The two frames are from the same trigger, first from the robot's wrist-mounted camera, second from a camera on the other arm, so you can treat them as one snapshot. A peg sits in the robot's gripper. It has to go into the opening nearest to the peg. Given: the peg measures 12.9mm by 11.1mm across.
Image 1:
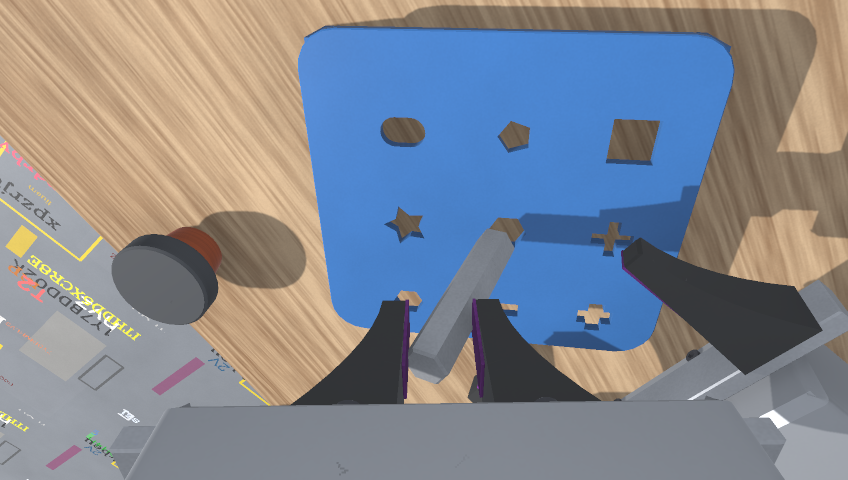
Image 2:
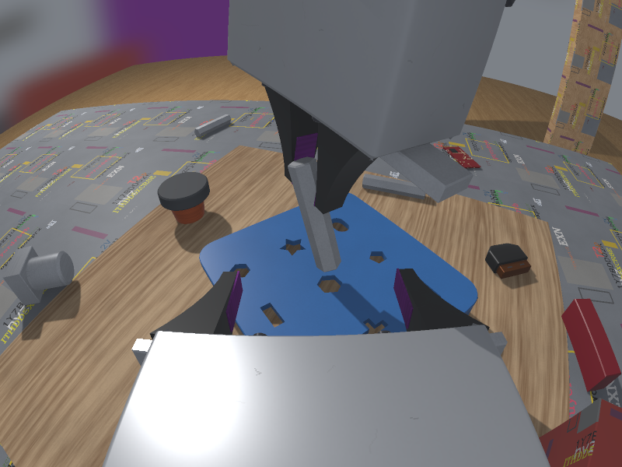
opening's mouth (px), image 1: (506, 232)
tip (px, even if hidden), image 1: (496, 242)
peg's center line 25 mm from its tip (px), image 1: (469, 290)
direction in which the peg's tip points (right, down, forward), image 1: [0.42, -0.56, 0.71]
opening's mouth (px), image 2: (329, 283)
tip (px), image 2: (329, 265)
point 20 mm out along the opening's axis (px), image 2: (331, 256)
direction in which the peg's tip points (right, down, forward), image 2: [0.24, 0.85, 0.47]
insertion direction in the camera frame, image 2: [0.00, 0.76, 0.65]
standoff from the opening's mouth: 9.9 mm
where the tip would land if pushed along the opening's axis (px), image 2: (328, 278)
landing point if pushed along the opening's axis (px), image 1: (497, 227)
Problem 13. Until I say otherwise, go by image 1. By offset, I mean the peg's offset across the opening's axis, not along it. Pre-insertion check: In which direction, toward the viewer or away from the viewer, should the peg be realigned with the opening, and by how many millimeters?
Away from the viewer, 1.9 mm
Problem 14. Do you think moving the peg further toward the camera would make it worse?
Yes
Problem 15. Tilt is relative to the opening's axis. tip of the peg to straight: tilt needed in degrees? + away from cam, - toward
+4°
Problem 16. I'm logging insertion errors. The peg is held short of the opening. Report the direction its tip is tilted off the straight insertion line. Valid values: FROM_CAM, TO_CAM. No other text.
TO_CAM
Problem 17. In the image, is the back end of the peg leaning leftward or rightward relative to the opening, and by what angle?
Leftward, 17°
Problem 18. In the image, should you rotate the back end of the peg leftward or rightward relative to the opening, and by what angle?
Rightward, 17°
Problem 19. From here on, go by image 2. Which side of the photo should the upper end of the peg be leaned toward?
The right.
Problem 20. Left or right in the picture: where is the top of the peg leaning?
Left
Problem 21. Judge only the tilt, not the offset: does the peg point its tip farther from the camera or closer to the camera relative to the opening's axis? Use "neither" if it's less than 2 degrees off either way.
closer
